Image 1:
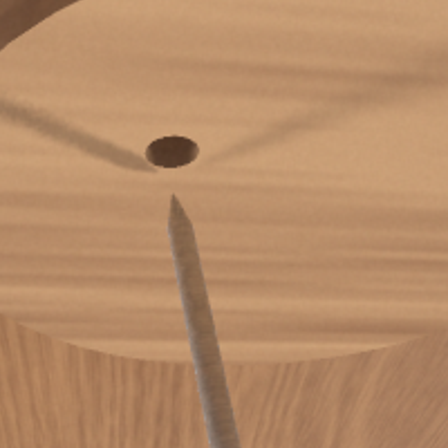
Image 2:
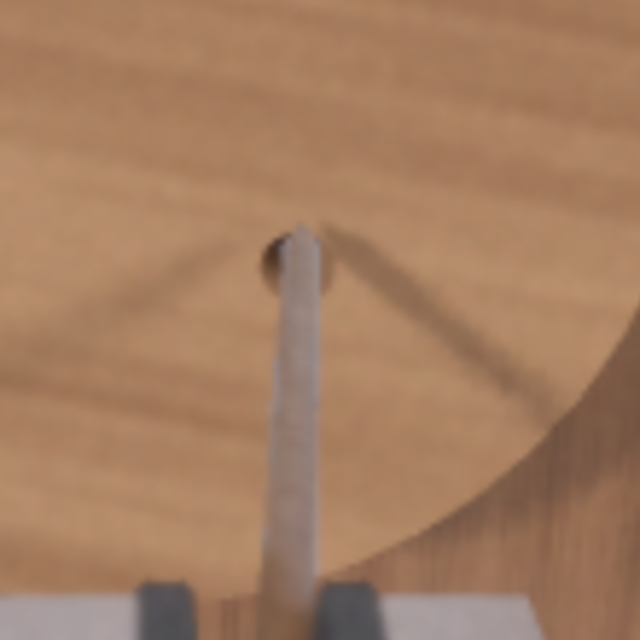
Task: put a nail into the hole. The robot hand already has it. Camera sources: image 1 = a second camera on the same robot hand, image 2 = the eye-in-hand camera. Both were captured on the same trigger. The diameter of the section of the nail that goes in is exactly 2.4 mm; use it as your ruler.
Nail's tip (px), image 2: (302, 224)
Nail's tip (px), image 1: (173, 194)
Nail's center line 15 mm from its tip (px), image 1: (204, 345)
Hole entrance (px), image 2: (297, 267)

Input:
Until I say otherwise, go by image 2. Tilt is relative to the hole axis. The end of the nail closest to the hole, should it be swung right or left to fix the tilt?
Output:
It should be swung left.

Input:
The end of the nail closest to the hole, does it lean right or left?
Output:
It leans right.
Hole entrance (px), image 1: (172, 152)
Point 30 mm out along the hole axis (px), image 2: (355, 601)
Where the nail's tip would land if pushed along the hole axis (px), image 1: (171, 177)
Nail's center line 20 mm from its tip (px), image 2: (295, 408)
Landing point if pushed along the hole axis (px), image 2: (300, 209)

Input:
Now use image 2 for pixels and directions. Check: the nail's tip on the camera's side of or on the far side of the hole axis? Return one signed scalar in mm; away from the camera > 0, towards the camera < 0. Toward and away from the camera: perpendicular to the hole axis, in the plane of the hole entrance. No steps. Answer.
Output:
-4.0

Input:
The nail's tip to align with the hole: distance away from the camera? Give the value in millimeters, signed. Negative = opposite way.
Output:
+4.0
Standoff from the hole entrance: 2.0 mm

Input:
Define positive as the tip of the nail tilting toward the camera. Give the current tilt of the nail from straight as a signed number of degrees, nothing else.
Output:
-1.7

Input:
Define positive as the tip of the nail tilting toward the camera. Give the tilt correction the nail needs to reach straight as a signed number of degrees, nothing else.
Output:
1.7
